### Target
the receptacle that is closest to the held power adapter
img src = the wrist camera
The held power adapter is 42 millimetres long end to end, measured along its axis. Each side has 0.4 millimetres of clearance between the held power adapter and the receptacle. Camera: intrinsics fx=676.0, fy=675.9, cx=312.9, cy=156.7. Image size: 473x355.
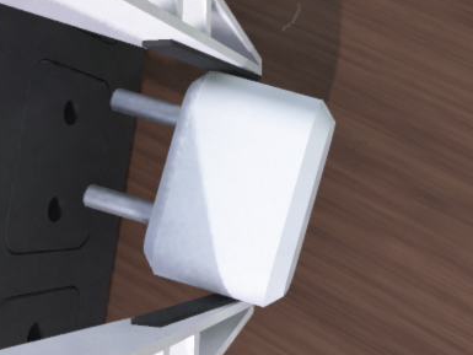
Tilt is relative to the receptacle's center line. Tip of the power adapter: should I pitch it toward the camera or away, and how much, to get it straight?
Away, 8.9°

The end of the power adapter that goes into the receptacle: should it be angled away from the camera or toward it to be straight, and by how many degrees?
Away from the camera, 8.9°

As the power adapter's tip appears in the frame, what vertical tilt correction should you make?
Tip tilted down

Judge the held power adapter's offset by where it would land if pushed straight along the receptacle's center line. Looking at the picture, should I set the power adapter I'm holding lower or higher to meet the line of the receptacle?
lower

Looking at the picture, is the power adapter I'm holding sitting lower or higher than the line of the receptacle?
higher

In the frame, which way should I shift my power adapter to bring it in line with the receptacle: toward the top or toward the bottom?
bottom

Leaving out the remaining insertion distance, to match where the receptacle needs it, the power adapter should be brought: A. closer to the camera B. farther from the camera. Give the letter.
B

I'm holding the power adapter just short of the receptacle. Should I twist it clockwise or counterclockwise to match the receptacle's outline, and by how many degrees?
Clockwise, 2.1 degrees.
